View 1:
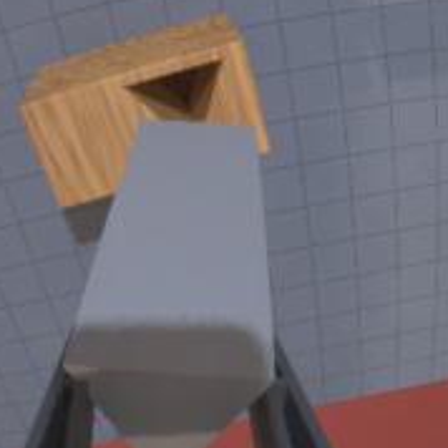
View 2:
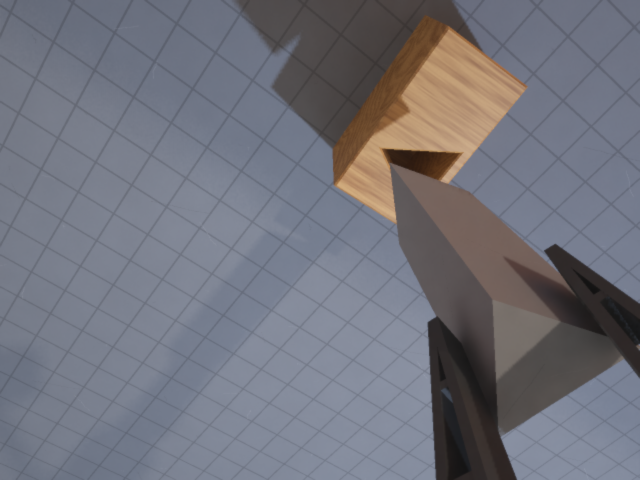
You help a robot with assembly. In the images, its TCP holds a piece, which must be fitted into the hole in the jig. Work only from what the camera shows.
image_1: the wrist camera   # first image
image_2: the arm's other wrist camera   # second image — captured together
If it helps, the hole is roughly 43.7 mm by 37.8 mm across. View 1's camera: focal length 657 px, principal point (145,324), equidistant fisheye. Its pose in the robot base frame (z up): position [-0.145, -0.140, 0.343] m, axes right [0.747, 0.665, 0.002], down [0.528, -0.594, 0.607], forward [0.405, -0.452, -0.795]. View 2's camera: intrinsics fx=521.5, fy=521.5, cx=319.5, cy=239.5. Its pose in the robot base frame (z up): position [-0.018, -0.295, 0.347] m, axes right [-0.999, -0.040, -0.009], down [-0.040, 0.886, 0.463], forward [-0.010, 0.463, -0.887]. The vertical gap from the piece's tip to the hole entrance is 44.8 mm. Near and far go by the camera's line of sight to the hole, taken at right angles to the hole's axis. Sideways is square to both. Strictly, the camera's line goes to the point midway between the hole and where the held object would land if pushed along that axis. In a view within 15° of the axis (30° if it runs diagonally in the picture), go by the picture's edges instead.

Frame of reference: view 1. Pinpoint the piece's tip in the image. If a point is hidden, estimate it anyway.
(196,152)
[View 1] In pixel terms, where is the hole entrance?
(181,100)
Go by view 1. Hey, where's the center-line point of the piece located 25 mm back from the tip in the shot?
(193,181)
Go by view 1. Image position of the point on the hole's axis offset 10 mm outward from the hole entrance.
(182,107)
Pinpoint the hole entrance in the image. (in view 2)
(417,172)
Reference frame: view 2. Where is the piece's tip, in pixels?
(419,200)
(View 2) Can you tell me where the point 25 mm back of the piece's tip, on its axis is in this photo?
(432,217)
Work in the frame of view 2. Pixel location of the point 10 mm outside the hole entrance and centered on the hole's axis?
(420,179)
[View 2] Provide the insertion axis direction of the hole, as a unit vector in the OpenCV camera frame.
[0.01, -0.46, 0.89]
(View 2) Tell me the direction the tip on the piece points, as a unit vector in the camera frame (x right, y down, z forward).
[-0.06, -0.38, 0.92]
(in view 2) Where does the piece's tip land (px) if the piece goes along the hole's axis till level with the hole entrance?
(406,168)
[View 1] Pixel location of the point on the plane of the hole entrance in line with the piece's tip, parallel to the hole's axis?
(188,113)
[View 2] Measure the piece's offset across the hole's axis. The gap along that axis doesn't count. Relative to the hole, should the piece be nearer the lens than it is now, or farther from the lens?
Farther
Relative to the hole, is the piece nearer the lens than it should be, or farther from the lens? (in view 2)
Nearer
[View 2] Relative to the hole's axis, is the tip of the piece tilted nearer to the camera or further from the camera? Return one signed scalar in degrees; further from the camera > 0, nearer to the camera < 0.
3
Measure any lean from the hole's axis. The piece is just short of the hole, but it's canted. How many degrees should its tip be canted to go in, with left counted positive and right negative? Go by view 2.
-6°
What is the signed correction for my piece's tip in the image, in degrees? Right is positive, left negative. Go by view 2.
6°
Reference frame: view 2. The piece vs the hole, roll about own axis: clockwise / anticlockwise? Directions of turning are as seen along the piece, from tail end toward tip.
clockwise
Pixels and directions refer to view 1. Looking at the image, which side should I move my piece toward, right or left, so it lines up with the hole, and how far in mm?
Left, 2.3 mm
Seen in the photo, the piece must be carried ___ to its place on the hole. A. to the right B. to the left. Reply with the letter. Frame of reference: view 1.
B
